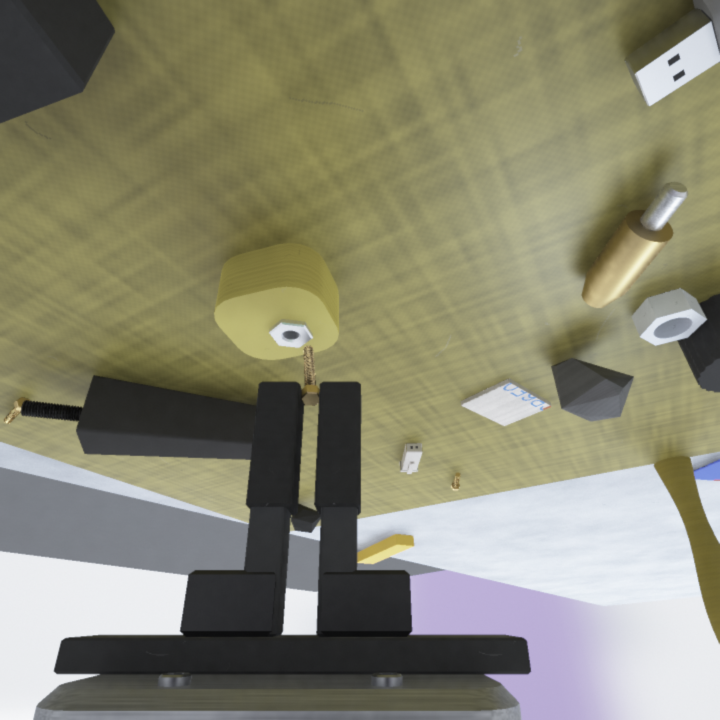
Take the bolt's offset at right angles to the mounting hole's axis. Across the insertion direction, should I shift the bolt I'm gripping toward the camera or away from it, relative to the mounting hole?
I should shift it toward the camera.
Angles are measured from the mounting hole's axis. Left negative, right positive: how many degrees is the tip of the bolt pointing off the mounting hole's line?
-3°
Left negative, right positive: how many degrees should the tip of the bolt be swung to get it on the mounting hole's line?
3°
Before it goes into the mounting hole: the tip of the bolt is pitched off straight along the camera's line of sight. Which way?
Away from the lens
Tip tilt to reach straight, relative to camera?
18° toward the camera.
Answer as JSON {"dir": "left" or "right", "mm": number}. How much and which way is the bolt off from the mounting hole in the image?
{"dir": "right", "mm": 5}
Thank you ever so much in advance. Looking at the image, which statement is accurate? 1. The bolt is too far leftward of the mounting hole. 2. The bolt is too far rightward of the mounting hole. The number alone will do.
2
